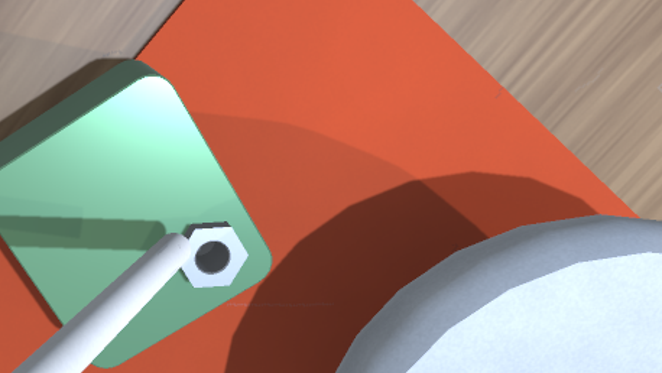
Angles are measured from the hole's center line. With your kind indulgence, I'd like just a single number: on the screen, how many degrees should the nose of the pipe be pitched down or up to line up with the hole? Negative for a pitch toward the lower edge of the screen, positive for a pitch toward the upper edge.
+2.3°

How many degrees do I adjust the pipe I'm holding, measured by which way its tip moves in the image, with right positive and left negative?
-27.5°

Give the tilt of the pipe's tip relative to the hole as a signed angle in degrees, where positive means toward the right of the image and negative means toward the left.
+27.5°

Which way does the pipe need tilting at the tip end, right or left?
Left

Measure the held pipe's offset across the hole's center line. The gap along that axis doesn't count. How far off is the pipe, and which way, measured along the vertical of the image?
4.1 mm toward the top

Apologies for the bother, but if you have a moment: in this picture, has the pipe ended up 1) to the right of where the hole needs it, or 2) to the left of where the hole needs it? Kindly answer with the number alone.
2

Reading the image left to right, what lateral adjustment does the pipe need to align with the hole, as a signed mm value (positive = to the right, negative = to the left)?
+10.2 mm

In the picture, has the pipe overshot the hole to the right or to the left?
It has overshot to the left.
